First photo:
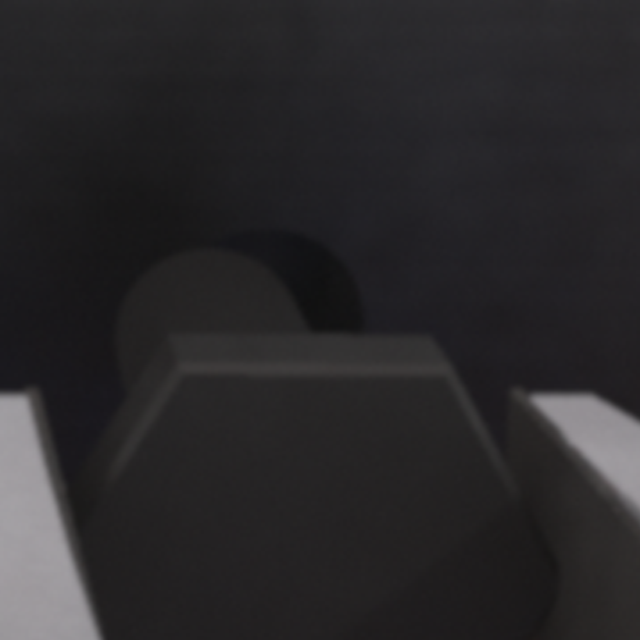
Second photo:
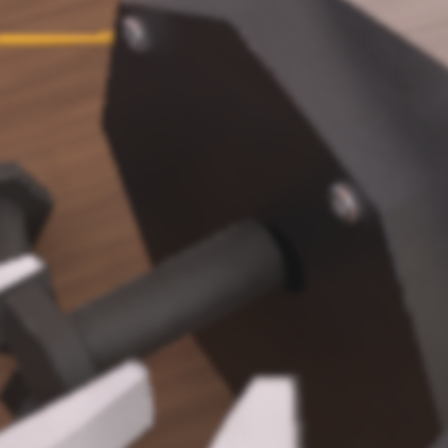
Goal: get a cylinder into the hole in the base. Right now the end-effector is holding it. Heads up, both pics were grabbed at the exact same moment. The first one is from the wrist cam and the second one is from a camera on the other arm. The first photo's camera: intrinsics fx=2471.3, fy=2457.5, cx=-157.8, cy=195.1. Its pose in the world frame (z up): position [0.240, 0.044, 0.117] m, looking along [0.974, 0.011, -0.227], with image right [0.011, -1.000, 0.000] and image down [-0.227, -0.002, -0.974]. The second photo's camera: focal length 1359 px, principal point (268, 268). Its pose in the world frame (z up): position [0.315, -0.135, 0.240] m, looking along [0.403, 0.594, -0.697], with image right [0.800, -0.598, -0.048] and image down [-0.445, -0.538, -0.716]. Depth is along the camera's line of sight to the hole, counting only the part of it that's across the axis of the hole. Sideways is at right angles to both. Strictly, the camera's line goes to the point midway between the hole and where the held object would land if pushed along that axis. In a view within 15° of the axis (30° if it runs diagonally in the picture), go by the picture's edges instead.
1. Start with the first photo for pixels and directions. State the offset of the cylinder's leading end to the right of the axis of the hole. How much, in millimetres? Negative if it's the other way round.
-4.3
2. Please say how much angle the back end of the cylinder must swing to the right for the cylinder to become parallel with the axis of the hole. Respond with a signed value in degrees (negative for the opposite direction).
+1
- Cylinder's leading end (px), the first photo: (207, 337)
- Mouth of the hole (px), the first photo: (265, 323)
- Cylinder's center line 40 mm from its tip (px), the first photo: (284, 532)
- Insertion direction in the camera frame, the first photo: [0.01, -0.23, 0.97]
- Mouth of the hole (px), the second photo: (281, 259)
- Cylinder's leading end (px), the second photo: (262, 252)
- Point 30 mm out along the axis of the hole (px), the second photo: (146, 334)
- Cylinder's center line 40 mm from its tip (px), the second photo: (78, 351)
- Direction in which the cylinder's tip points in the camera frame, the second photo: [0.81, -0.44, 0.39]
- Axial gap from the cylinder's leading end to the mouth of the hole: 1.1 mm
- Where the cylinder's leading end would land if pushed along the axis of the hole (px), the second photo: (267, 249)
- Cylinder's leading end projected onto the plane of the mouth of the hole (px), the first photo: (205, 333)
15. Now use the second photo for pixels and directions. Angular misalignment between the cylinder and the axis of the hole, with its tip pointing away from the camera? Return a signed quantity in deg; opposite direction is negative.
-1
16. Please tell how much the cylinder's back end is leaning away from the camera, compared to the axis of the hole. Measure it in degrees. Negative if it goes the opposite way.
+1
